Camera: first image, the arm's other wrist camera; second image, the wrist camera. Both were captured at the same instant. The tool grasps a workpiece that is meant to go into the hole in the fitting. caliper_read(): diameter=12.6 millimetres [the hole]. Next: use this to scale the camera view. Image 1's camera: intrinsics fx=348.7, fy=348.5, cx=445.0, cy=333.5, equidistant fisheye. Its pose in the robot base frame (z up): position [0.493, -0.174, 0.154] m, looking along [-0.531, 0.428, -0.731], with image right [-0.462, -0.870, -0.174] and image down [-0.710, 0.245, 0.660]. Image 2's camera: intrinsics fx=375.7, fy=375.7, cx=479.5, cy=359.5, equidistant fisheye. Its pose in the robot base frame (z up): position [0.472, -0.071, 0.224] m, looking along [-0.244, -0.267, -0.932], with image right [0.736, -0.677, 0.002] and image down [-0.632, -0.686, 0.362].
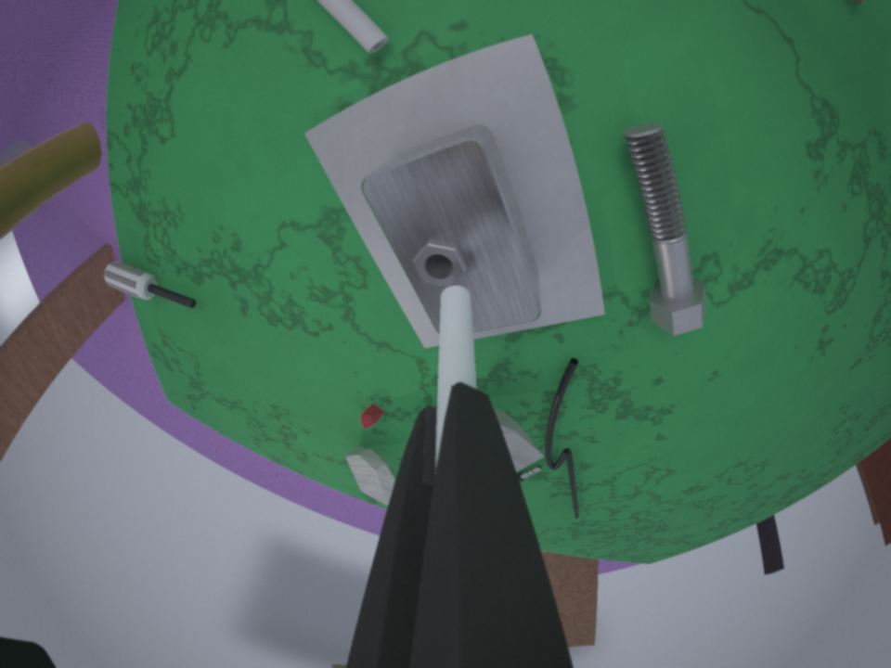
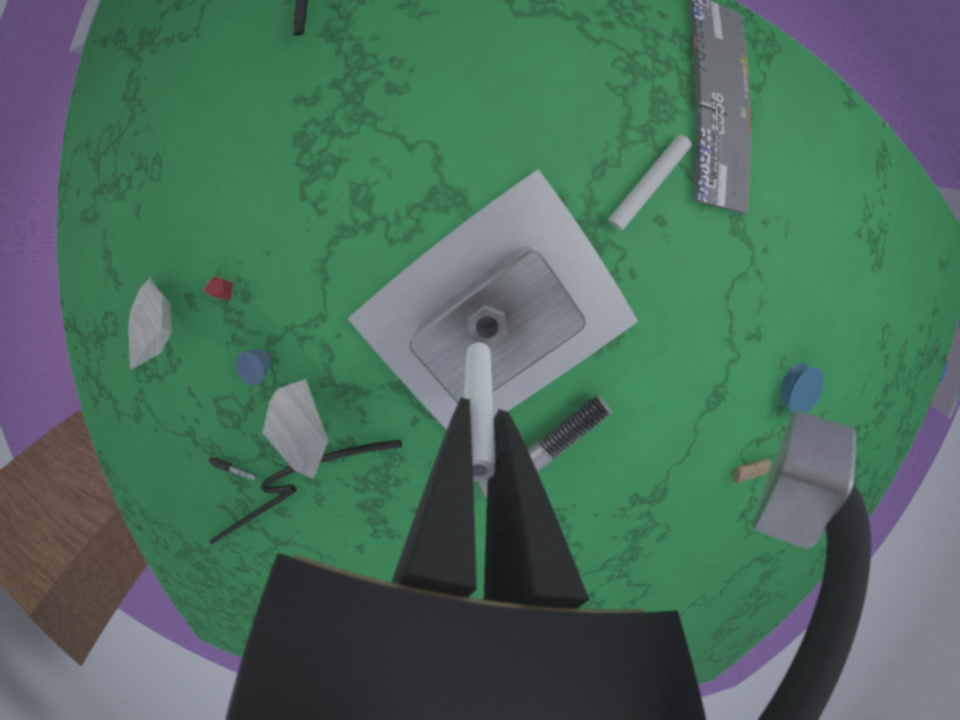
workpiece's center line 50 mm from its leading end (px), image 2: (478, 413)
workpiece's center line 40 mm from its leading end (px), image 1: (456, 373)
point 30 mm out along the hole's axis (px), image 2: (488, 345)

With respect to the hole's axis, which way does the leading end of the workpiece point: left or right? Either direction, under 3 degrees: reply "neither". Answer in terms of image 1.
left

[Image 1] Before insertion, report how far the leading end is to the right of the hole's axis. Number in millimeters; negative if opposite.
11

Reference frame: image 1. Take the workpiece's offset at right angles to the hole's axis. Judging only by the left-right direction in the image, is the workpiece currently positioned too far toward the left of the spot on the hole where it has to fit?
No
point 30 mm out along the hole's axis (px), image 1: (423, 309)
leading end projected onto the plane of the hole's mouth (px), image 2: (478, 346)

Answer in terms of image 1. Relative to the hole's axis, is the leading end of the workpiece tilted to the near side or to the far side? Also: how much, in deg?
0 degrees
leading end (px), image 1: (455, 297)
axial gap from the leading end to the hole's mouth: 11 mm
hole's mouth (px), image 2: (487, 327)
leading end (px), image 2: (478, 352)

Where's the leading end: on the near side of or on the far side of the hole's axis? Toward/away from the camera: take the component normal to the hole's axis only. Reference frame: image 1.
far side
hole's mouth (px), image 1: (438, 266)
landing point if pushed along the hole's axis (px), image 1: (459, 283)
